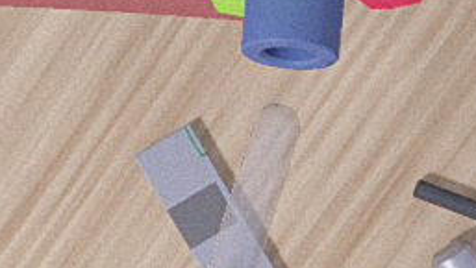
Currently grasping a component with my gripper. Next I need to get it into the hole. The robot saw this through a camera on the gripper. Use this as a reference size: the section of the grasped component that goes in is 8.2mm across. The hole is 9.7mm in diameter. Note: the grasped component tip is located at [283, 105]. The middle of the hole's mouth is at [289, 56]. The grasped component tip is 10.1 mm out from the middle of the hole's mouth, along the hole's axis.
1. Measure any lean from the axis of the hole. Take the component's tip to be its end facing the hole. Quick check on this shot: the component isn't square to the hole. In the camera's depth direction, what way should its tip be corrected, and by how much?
Toward the camera, 4°
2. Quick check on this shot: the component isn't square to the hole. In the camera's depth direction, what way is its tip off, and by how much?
Away from the camera, 4°
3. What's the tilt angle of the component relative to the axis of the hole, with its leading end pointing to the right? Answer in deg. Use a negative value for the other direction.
12
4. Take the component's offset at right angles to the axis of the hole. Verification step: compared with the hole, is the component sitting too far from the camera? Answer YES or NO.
NO
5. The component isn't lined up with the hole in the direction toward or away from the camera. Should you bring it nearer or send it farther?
Farther
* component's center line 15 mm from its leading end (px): [258, 187]
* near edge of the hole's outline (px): [290, 48]
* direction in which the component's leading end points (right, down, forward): [0.30, -0.95, 0.05]
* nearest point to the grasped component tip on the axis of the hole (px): [284, 112]
